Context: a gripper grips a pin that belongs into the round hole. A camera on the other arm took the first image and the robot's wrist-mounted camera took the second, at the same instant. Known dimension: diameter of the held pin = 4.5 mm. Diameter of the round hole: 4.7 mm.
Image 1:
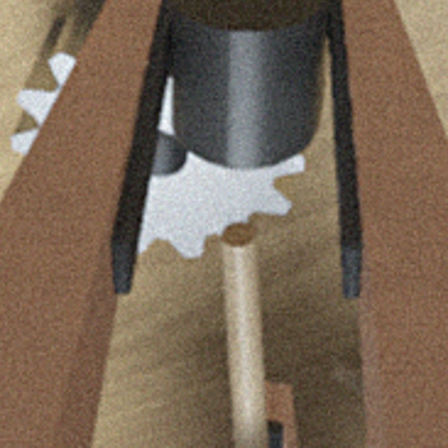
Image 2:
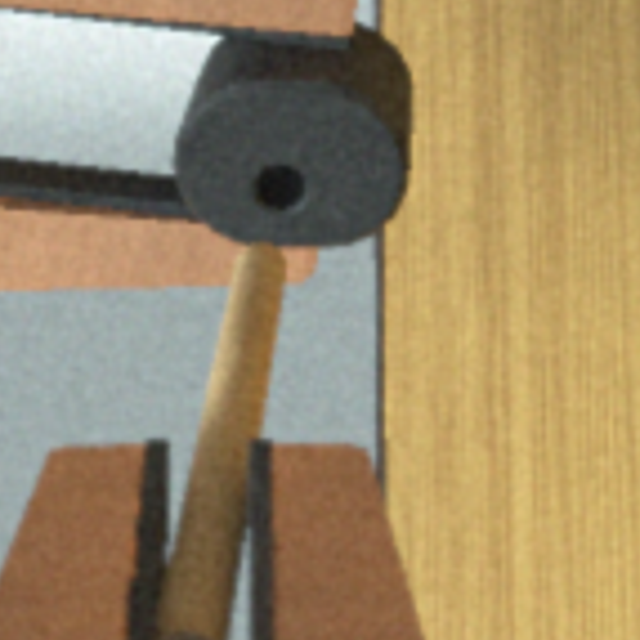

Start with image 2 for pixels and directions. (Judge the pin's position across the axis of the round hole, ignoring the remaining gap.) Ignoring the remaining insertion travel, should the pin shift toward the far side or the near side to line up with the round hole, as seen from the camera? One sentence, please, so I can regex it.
It should shift toward the far side.
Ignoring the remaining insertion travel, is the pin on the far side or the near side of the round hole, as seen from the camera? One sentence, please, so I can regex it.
It is on the near side.
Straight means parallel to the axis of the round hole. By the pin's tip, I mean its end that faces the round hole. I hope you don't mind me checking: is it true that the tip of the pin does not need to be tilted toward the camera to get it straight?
No
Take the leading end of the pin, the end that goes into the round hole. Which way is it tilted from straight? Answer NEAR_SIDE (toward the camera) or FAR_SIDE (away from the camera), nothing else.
FAR_SIDE
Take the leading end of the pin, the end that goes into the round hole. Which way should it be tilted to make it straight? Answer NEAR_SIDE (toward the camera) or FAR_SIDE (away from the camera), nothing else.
NEAR_SIDE
